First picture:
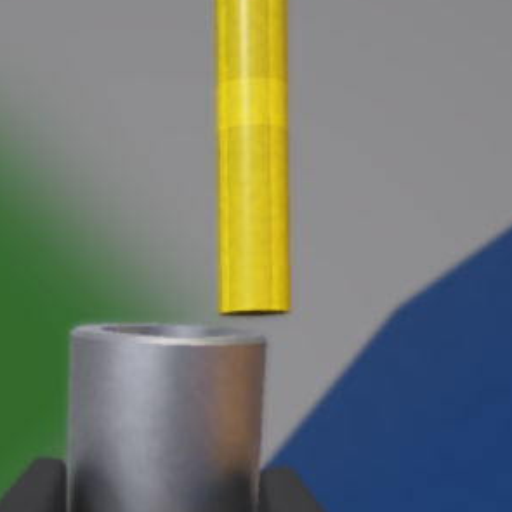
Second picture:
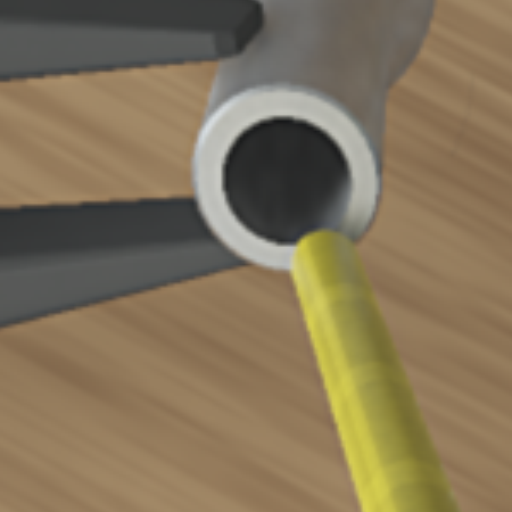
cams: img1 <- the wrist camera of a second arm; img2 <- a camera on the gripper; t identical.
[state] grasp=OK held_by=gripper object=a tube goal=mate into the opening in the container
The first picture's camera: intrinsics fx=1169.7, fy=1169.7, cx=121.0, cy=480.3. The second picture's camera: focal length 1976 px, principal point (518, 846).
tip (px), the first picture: (254, 313)
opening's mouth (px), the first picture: (168, 330)
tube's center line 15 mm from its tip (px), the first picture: (251, 117)
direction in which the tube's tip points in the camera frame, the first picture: [0.02, 1.00, 0.04]
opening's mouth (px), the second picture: (287, 182)
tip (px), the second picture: (326, 265)
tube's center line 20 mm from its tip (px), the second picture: (354, 347)
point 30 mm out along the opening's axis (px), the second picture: (262, 336)
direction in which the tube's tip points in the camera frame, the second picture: [-0.18, -0.54, 0.82]
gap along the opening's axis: 1 mm
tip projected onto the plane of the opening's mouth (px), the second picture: (326, 258)
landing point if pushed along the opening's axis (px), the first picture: (253, 331)
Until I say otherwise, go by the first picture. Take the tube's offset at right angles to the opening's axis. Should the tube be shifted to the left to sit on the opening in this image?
Yes
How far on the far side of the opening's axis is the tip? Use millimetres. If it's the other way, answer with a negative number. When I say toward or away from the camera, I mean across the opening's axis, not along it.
2
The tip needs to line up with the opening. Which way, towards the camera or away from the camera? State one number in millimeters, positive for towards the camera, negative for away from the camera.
2
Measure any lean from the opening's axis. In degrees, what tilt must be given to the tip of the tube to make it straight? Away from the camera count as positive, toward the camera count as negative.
+9°
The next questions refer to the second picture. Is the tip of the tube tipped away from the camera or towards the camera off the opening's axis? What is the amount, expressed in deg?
6° away
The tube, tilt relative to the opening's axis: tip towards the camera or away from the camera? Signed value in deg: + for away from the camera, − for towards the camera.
6
